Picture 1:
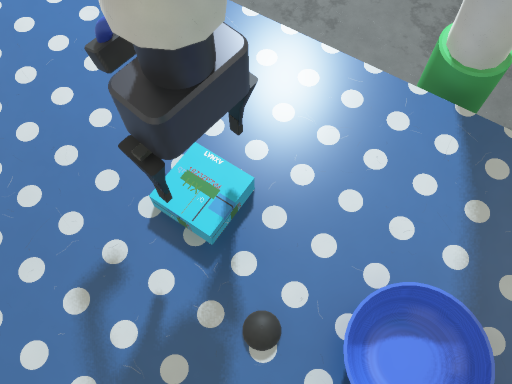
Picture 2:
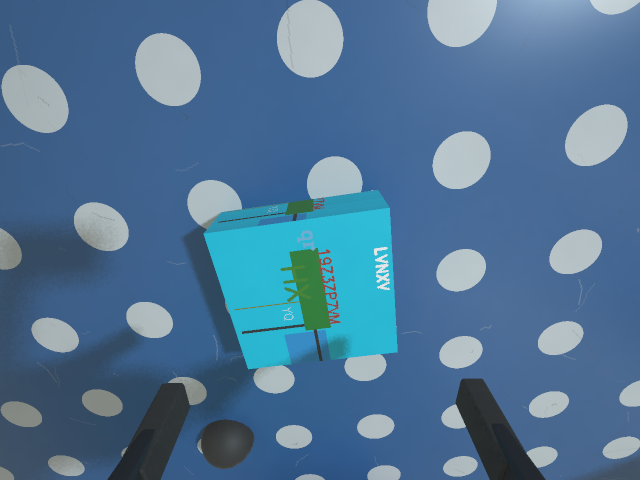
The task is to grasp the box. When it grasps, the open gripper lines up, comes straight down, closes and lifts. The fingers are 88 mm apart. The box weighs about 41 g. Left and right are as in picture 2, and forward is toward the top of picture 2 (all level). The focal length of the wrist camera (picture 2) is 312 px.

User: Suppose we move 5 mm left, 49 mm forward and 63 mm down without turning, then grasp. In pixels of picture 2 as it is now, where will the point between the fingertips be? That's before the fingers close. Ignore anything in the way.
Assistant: [310, 193]

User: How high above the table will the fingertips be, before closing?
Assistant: 12 mm

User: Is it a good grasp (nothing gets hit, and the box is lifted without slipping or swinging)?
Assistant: No.

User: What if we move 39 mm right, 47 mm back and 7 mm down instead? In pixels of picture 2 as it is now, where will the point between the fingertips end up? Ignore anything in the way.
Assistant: [416, 459]

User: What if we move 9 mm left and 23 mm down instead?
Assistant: [299, 343]
